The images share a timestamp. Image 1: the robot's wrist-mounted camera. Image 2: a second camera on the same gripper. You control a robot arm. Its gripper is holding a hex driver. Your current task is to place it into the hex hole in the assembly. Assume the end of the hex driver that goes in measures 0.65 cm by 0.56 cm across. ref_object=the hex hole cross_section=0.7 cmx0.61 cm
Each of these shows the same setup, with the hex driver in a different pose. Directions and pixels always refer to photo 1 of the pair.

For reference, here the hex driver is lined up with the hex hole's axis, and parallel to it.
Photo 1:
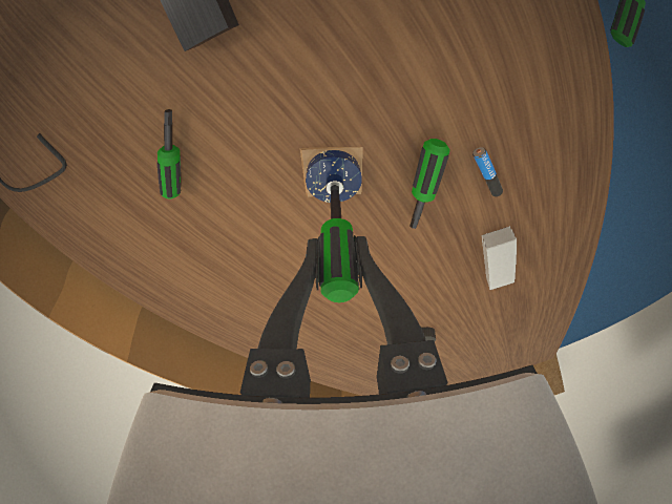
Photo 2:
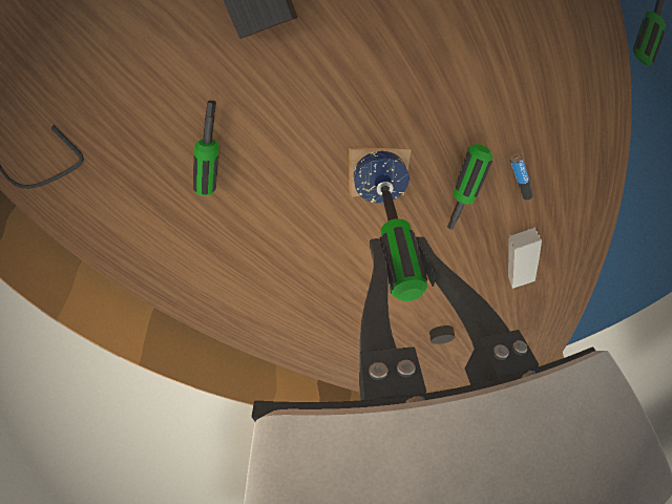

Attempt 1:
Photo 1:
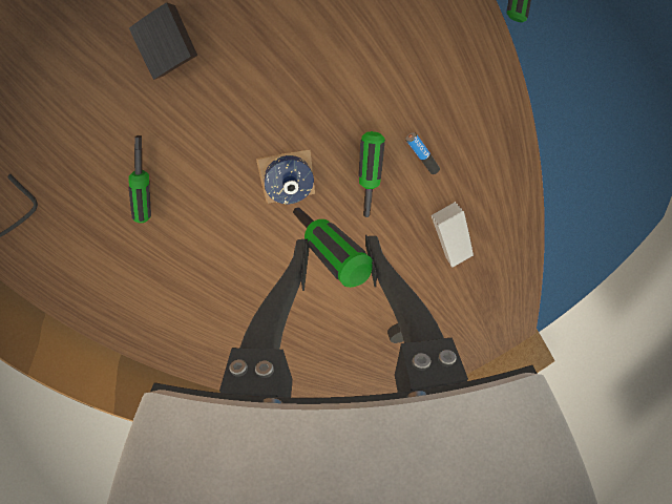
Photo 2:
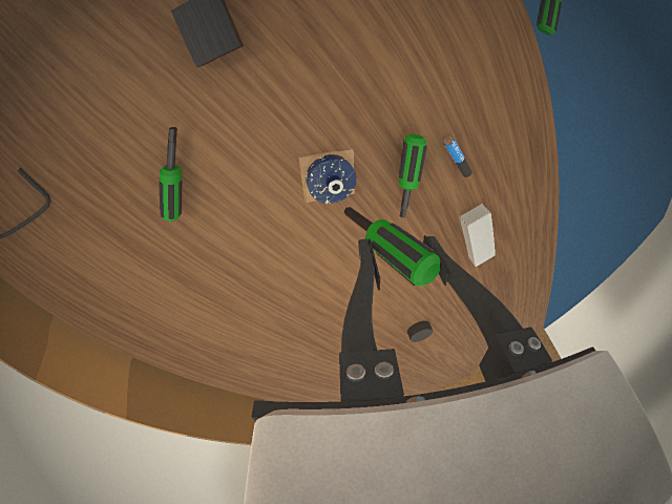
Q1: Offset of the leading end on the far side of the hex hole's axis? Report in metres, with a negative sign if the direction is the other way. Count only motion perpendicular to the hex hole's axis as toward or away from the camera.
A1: 0.0018

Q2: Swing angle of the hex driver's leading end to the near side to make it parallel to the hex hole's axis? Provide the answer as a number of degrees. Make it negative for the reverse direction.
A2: 6

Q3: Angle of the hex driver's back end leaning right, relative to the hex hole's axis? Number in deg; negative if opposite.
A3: 15

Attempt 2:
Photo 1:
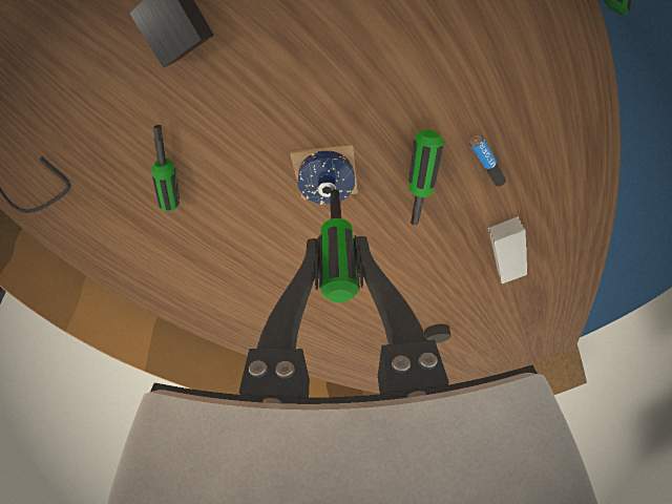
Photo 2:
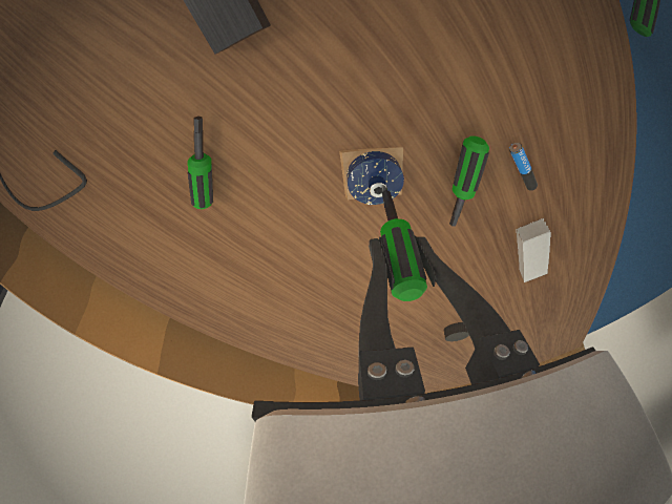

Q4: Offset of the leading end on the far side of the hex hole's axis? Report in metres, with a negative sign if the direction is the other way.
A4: 0.0020

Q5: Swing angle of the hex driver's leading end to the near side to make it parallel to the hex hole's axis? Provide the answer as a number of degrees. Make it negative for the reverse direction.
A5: 0

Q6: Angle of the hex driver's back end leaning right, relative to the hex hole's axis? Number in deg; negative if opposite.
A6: 0

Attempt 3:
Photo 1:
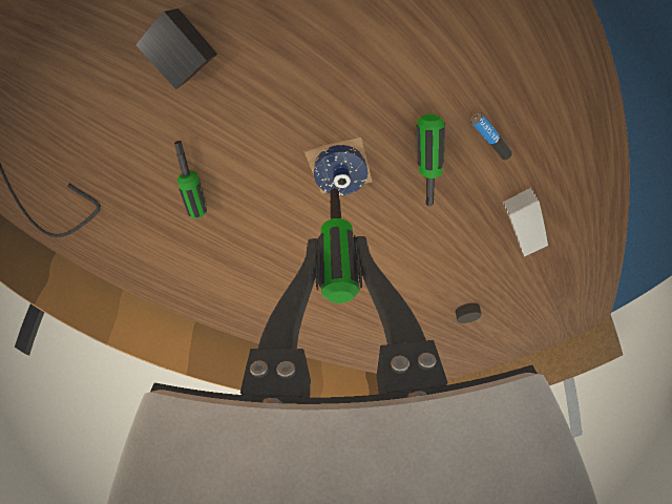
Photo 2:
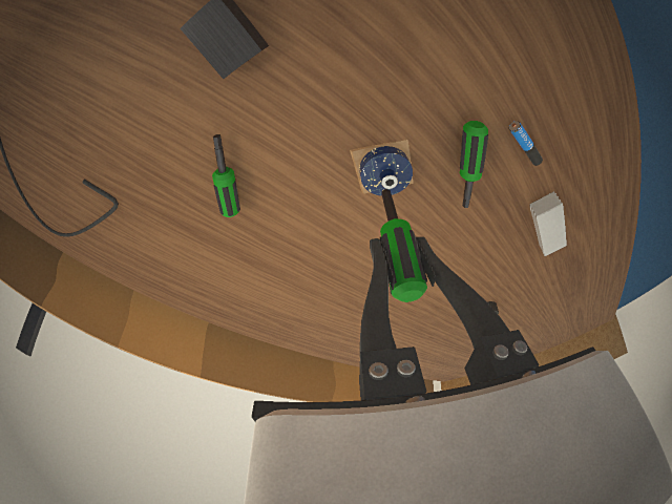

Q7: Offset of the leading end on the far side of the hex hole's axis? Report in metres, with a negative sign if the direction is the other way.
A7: -0.0029

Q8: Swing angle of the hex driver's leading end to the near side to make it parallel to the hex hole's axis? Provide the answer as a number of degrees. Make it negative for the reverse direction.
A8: 0

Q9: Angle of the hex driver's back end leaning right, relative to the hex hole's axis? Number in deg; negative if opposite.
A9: 0
